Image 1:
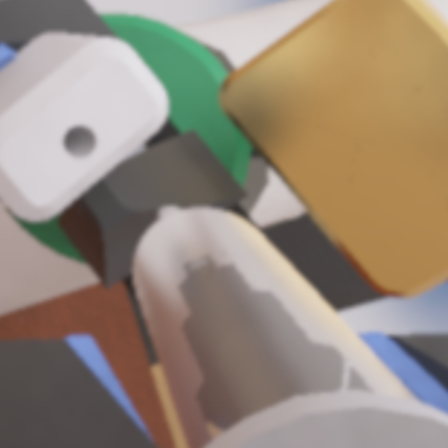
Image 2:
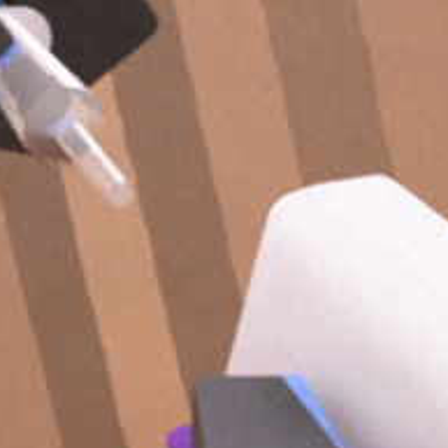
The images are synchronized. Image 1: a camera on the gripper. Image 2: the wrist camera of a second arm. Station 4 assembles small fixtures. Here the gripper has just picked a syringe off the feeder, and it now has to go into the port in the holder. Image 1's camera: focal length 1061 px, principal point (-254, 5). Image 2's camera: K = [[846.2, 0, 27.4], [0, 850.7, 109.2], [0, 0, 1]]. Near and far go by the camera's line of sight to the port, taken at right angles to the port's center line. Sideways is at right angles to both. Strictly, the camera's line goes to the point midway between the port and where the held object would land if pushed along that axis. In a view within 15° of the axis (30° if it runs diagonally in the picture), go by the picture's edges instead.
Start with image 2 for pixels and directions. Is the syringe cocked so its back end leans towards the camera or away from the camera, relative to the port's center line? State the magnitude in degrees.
16° away
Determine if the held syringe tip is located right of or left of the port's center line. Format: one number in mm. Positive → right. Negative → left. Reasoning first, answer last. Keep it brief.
Tip at (119, 194), port at (280, 289)
Gap along the axis ≈ 18.6 mm
Pushed straight in, it lands at (214, 310)
Its miss has a component of 63.9 px left
Scale that way ≈ 11.26 px/mm
Offset = 63.9 / 11.26 = 5.7 mm
Final answer: -5.7
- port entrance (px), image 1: (79, 141)
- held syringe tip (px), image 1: (171, 219)
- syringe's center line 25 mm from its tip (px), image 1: (206, 278)
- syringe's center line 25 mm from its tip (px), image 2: (63, 125)
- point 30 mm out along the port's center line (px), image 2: (128, 128)
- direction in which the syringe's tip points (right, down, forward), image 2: [0.20, 0.27, -0.94]
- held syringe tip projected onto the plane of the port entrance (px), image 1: (109, 188)
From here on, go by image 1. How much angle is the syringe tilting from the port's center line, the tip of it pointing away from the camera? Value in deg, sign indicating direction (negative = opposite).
15
